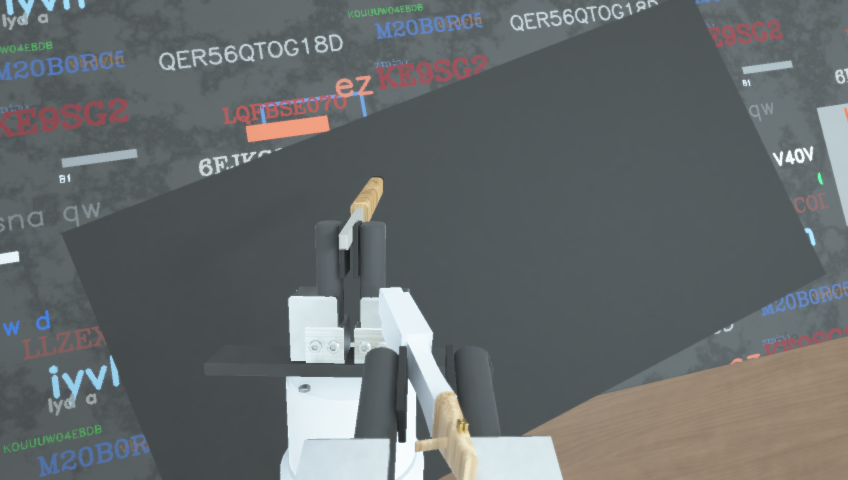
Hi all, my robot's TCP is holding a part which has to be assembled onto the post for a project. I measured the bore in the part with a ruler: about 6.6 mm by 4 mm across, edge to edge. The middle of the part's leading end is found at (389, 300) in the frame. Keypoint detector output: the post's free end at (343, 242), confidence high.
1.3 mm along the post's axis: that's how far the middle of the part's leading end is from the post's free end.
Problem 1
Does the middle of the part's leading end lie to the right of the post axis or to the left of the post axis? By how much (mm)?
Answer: 25 mm right
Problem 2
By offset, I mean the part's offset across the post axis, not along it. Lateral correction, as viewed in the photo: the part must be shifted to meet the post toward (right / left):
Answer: Left
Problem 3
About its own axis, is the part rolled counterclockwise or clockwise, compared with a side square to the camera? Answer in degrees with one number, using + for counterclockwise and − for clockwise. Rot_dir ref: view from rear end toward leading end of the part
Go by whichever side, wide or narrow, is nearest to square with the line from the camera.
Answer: -25
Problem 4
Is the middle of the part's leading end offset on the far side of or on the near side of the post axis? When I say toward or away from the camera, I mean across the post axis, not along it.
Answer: Far side
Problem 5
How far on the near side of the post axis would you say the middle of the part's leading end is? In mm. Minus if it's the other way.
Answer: -17
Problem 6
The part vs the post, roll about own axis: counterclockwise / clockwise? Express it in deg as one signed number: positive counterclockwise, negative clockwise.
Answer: -3
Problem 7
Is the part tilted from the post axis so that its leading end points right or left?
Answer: Left
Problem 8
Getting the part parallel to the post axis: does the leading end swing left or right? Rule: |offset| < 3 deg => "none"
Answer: Right
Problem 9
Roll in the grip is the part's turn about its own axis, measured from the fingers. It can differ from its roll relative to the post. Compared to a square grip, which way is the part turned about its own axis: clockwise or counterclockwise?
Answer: Clockwise
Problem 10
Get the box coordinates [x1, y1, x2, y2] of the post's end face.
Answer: [338, 235, 347, 250]
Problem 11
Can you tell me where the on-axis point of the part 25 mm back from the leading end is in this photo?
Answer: (403, 330)
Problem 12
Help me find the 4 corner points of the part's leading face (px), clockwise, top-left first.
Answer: (379, 287), (401, 286), (399, 312), (378, 313)
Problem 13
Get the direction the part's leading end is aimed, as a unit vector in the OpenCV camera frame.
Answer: [-0.27, -0.30, 0.92]
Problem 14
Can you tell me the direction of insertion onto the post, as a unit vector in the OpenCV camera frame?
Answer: [0.00, -0.29, 0.96]
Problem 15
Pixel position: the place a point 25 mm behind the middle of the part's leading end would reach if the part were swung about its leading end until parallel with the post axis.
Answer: (384, 330)
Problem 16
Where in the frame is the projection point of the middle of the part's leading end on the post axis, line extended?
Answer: (342, 243)
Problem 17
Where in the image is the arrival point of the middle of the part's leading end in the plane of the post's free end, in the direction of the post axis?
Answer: (389, 299)
